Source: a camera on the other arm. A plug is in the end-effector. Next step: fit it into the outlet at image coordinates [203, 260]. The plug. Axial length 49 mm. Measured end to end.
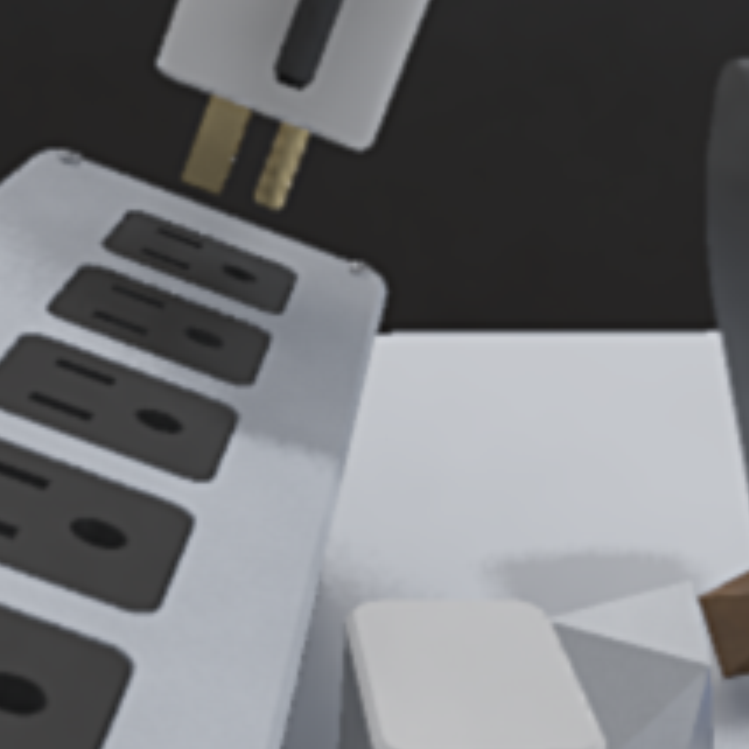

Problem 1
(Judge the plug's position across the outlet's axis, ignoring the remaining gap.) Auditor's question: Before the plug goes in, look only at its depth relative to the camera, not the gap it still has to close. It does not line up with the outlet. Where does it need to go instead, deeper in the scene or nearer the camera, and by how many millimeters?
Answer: Nearer the camera, 17.0 mm
